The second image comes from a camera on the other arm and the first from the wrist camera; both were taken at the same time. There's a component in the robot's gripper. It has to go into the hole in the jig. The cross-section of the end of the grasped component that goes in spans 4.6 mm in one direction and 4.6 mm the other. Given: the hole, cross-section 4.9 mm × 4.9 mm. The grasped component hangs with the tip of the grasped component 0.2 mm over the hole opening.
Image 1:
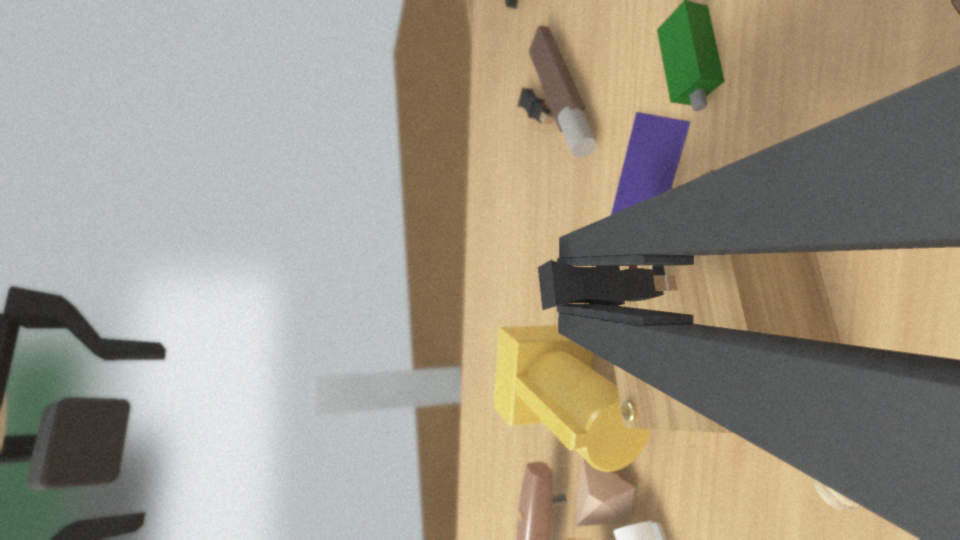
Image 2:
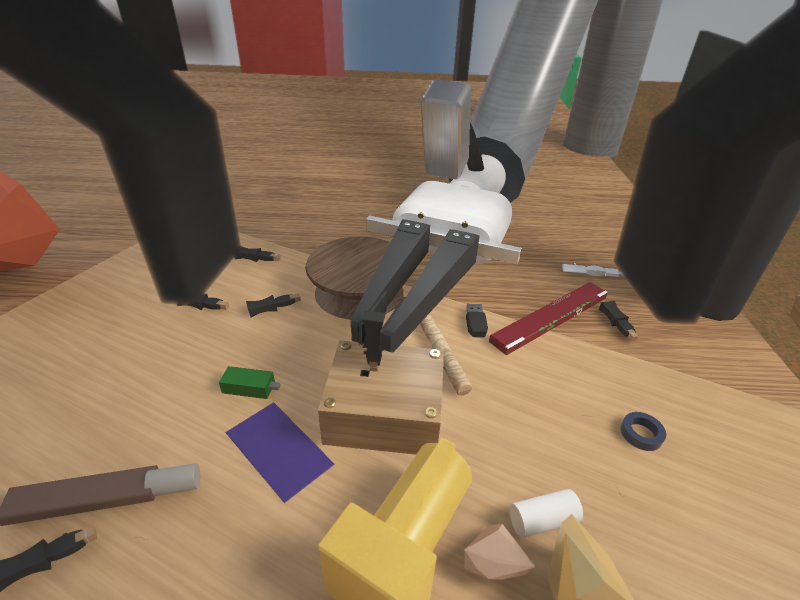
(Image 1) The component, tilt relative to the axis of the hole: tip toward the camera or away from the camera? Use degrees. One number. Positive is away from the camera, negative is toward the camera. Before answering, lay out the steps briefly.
If it were straight, the component would be seen about 49° from end-on
It's seen about 49° from end-on
Its back end leans 49 - 49 = 0°
Answer: 0
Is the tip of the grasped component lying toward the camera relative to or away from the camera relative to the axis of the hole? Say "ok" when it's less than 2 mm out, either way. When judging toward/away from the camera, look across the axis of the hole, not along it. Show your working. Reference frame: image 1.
Image 1: tip at [671, 284], hole at [658, 272]
Image 2: tip at [374, 368], hole at [364, 373]
Let g be the gap along the axis, d the offset away from image 1's camera, and s the offset downward in image 1
s ≈ 3.7 mm
In image 1 it looks -3.4 mm out along the axis: 0.77 g + 0.64 d - 0.01 s = -3.4
In image 2 it looks 2.5 mm out along the axis: 0.69 g - 0.65 d - 0.31 s = 2.5
Solving: g = 0.2 mm, d = -5.4 mm
Answer: toward
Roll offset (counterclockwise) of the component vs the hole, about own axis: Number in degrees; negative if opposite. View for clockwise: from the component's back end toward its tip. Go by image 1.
-2
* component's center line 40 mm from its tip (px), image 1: [548, 285]
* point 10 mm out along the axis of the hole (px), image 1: [631, 272]
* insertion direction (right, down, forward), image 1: [0.94, 0.00, 0.33]
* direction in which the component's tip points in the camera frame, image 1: [0.94, 0.00, 0.33]
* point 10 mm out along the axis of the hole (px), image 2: [364, 361]
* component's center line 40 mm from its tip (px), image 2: [373, 317]
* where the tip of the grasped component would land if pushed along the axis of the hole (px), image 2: [374, 368]
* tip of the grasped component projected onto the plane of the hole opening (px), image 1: [671, 284]
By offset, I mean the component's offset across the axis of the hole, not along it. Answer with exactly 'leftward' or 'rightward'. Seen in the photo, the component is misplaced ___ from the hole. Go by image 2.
rightward
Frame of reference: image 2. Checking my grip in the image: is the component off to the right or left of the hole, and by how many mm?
Right, 5.7 mm
